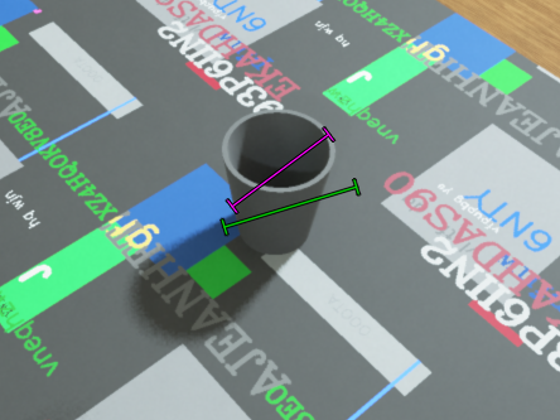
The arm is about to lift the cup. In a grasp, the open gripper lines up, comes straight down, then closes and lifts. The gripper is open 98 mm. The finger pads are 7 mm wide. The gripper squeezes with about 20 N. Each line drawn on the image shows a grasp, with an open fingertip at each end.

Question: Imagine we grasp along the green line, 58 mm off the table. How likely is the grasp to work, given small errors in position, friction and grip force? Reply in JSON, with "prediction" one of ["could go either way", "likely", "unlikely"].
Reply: {"prediction": "unlikely"}
